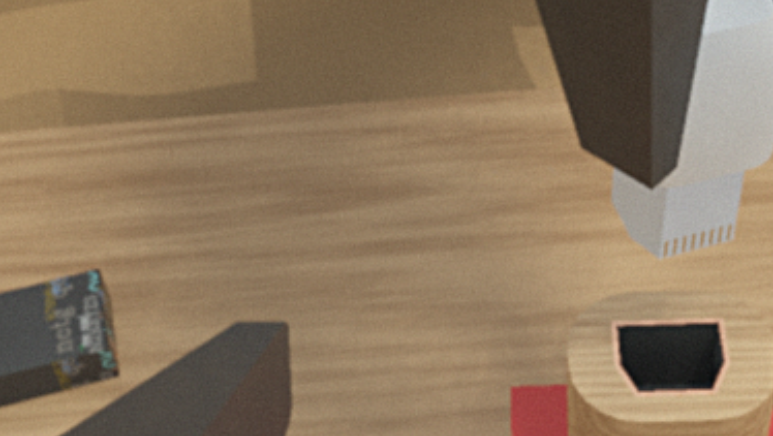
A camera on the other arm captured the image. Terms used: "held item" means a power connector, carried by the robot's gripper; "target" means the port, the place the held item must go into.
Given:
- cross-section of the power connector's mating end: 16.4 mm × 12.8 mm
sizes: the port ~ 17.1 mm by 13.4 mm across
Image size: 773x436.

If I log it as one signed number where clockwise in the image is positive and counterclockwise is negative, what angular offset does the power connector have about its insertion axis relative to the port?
-17°
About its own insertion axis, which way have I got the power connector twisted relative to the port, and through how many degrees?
Counterclockwise, through 17 degrees.
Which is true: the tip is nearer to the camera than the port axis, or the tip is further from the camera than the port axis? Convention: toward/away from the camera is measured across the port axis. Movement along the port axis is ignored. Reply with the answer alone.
Further
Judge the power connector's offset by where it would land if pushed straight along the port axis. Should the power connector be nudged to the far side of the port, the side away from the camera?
No
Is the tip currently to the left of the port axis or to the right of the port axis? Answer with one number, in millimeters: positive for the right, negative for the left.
-0.7
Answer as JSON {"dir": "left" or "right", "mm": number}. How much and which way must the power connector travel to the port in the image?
{"dir": "right", "mm": 0.7}
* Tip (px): (678, 219)
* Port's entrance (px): (671, 356)
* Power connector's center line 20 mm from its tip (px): (690, 122)
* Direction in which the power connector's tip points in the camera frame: [0.00, 0.70, 0.72]
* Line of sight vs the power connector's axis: 42°
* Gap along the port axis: 29.6 mm
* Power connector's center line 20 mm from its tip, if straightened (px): (686, 121)
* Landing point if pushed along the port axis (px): (668, 340)
